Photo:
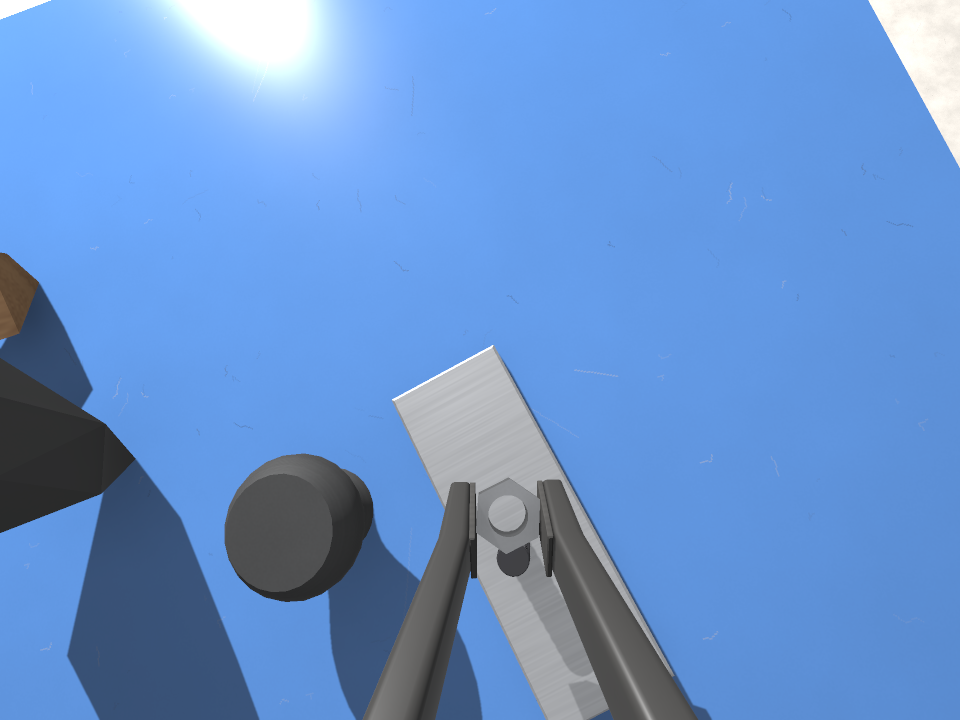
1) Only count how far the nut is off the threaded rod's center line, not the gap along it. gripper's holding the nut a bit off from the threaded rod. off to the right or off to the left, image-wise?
to the left

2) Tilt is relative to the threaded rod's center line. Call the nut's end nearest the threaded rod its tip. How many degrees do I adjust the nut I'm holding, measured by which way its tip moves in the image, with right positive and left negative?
5.5°

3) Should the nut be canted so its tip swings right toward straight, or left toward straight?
Right

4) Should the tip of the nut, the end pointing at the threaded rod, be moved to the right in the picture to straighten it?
Yes

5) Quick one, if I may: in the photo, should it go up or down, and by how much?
Down, 15.3 mm
